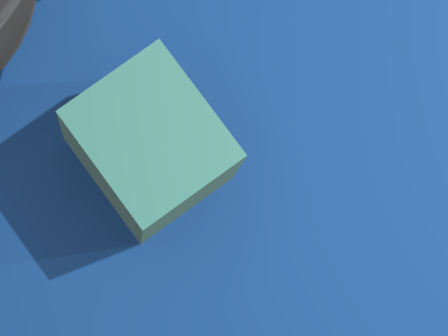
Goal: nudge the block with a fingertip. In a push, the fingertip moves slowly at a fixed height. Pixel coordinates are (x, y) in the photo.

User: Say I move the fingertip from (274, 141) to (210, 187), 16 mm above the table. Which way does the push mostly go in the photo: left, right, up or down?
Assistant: left

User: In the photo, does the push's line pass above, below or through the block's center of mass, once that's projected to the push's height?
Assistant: Below it

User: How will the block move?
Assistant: It slides, and turns clockwise by about 25° (seen from above).
